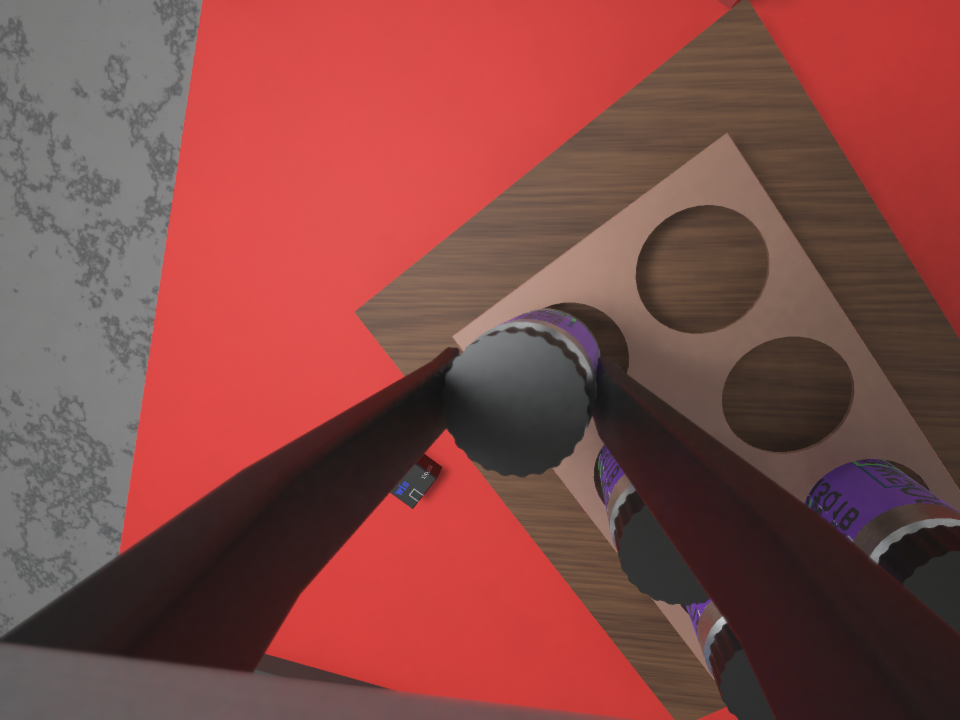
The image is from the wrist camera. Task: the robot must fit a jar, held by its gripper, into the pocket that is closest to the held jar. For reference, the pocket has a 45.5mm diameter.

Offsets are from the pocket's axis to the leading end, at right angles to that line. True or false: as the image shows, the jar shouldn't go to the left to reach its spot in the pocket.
True
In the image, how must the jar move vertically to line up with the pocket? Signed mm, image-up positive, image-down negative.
-0.8 mm
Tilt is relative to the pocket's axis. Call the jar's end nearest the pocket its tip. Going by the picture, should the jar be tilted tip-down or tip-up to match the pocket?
tip-up
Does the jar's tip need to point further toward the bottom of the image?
No
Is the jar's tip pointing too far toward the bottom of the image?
Yes
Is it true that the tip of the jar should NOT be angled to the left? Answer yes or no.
no
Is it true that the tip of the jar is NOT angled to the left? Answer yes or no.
yes
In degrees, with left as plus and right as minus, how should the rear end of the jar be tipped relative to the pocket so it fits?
-7°
